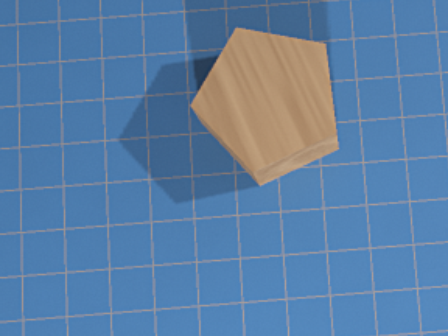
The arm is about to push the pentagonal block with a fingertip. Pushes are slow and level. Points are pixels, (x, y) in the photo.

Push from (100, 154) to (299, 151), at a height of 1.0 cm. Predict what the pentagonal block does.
It slides, and turns counterclockwise by about 25° (seen from above).
